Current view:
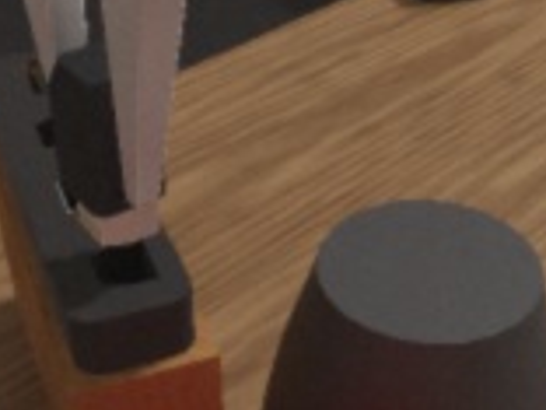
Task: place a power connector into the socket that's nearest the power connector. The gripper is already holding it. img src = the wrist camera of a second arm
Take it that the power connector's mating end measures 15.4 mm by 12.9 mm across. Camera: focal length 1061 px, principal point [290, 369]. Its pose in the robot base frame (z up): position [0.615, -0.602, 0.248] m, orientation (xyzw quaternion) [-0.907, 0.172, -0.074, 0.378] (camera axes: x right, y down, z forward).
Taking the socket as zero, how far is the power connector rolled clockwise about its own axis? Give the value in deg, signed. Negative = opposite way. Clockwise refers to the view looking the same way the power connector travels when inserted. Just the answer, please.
-16
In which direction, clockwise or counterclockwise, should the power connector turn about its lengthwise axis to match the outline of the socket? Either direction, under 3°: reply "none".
Clockwise
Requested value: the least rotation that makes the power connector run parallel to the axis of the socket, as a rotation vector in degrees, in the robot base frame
[0, -2, 0]
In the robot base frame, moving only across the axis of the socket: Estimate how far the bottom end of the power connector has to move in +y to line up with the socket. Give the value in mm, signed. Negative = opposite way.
-1.3
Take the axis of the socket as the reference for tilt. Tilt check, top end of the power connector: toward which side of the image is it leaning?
Right
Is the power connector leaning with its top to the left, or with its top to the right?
Top to the right
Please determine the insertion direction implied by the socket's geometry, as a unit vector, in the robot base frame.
[0.00, 0.00, -1.00]
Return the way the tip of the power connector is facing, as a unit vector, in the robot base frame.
[-0.04, 0.00, -1.00]
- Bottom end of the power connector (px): [116, 225]
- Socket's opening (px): [123, 264]
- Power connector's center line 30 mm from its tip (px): [105, 106]
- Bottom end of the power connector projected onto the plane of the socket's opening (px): [121, 260]
